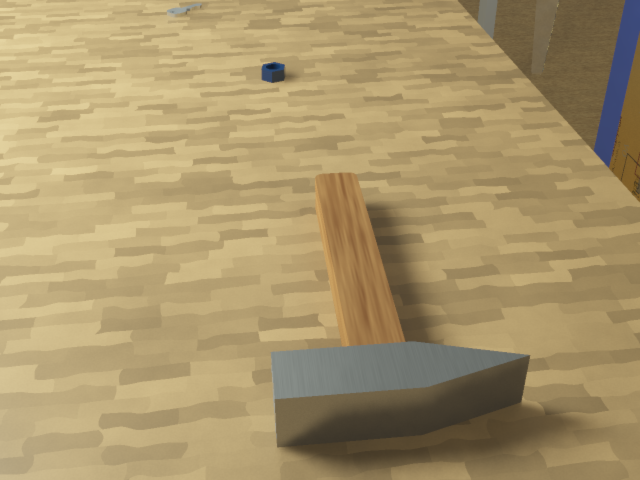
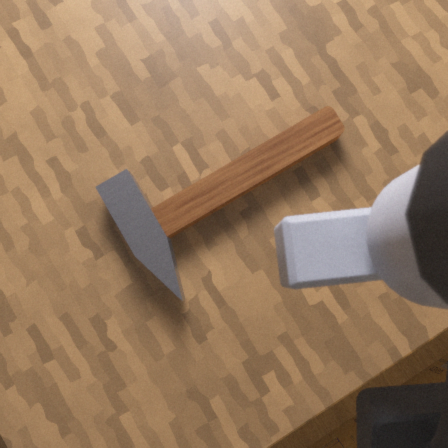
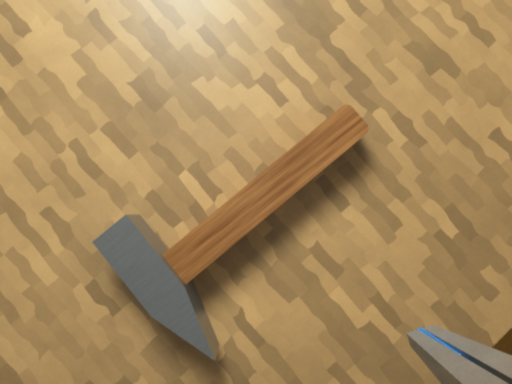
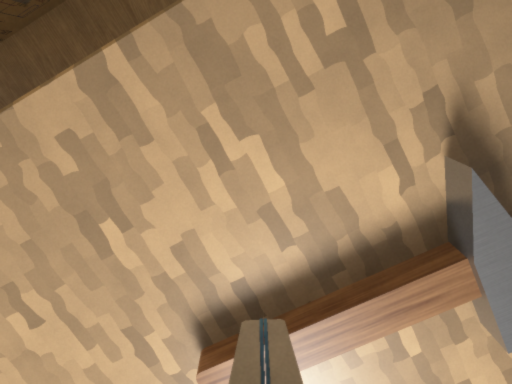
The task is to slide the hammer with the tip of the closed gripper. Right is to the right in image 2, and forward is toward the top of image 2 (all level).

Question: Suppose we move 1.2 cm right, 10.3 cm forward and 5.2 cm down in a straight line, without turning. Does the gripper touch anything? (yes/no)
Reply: no
